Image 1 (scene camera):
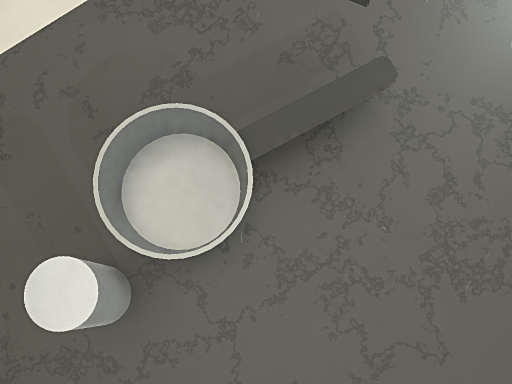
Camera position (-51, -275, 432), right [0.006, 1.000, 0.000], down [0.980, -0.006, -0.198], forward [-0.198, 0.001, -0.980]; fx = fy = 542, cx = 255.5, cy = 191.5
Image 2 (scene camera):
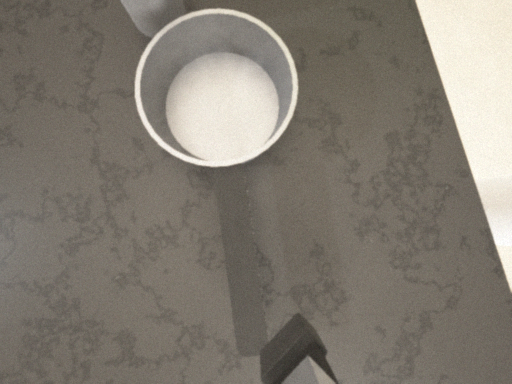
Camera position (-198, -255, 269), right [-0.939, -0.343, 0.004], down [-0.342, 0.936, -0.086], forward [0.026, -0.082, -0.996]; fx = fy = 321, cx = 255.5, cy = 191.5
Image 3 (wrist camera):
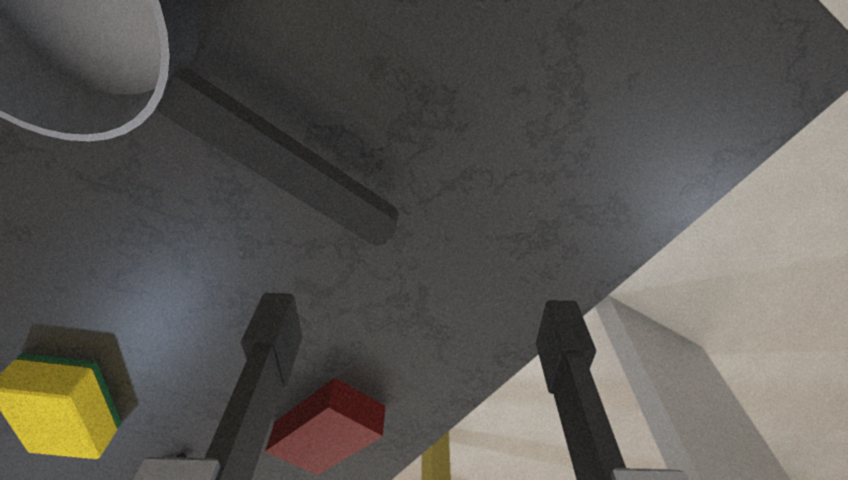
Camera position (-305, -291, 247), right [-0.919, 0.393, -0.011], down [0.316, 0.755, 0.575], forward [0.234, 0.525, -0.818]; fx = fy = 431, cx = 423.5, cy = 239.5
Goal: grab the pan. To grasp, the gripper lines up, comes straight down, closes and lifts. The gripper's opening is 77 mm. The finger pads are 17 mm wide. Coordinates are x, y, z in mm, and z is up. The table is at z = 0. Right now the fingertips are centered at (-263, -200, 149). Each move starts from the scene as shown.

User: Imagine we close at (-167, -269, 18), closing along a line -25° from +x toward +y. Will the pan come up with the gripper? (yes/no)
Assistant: no

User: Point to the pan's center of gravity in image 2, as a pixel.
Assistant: (222, 114)

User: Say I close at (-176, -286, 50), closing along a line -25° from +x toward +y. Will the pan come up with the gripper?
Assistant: No.

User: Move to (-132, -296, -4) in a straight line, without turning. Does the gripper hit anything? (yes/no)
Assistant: yes

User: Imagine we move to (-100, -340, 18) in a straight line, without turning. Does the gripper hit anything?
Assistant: Yes.

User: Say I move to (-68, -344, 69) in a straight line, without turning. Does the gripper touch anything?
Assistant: No.

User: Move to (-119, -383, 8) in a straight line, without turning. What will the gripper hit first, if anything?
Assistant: The pan
